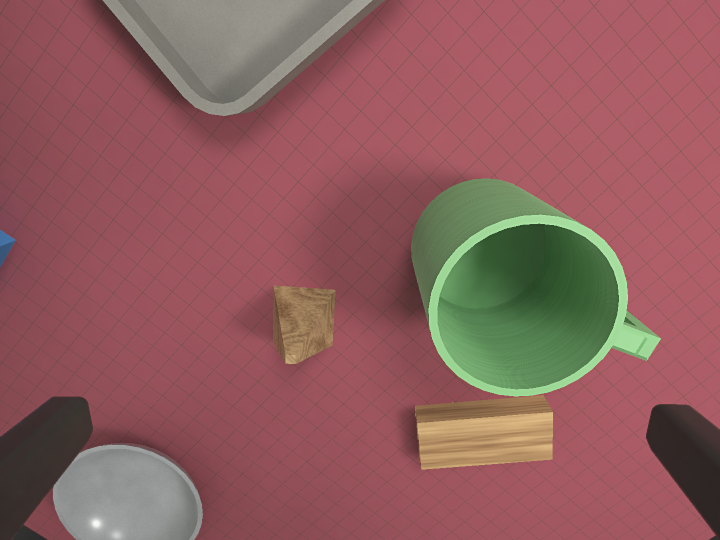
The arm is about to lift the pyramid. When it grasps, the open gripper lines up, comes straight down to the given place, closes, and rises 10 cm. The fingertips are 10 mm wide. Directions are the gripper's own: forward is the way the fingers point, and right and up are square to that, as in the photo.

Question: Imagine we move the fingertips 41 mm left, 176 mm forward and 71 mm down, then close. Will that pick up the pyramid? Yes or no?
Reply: Yes
